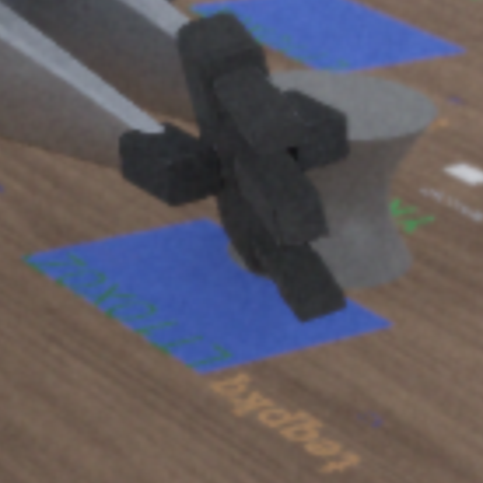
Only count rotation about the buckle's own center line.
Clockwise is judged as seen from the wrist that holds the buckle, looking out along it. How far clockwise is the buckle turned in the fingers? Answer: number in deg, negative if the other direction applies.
9
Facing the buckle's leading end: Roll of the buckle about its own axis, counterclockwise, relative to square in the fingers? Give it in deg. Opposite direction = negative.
9
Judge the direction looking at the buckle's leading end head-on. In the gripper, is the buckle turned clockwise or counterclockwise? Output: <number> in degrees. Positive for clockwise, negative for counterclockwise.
-9
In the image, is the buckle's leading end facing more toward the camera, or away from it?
toward
